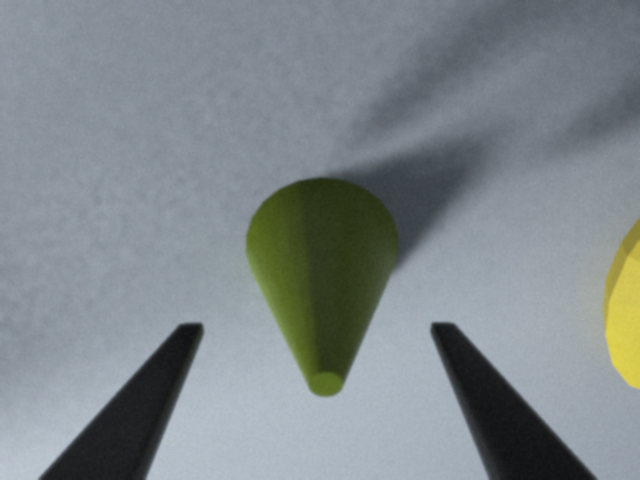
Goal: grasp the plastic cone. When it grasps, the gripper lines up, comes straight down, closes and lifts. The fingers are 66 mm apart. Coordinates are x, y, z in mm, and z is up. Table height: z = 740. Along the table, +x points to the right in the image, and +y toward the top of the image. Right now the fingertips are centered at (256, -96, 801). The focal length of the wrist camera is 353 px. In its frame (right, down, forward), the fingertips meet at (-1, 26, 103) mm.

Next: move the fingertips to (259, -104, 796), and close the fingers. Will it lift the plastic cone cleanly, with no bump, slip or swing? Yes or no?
Yes
